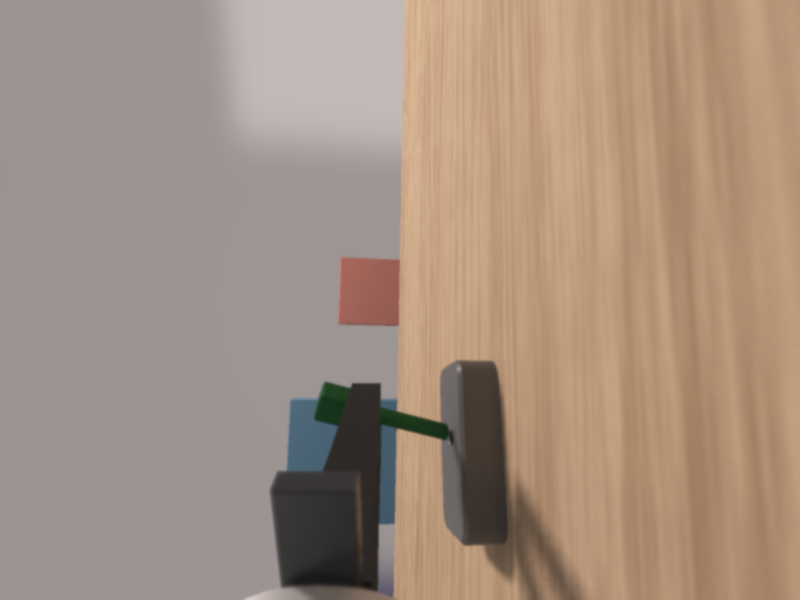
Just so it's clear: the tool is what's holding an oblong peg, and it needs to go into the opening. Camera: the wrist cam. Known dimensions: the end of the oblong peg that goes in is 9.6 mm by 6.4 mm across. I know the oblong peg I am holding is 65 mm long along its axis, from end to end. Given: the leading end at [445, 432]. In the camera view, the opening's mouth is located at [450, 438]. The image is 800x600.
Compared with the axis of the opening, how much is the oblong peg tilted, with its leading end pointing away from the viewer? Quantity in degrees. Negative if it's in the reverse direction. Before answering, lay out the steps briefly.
If it were straight, the oblong peg would be seen about 77° from end-on
It's seen about 69° from end-on
Its tail end leans 77 - 69 = 8° toward the viewer, so its leading end points away from the viewer
=> +8
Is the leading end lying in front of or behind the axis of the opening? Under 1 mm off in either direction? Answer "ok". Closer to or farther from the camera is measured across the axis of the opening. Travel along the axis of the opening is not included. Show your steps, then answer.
Leading end at [445, 432], opening at [450, 438]
Gap along the axis ≈ 3.4 mm
Pushed straight in, it lands at [452, 432]
Its miss has a component of 2.0 px toward the viewer
Scale that way ≈ 0.47 px/mm
Offset = 2.0 / 0.47 = 4.3 mm
=> In front
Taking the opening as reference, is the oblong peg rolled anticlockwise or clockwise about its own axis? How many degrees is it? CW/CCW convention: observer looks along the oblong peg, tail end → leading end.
Clockwise, 34°
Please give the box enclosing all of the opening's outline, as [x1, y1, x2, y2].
[448, 431, 453, 445]
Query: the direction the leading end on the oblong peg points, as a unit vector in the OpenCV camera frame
[0.94, 0.29, 0.18]
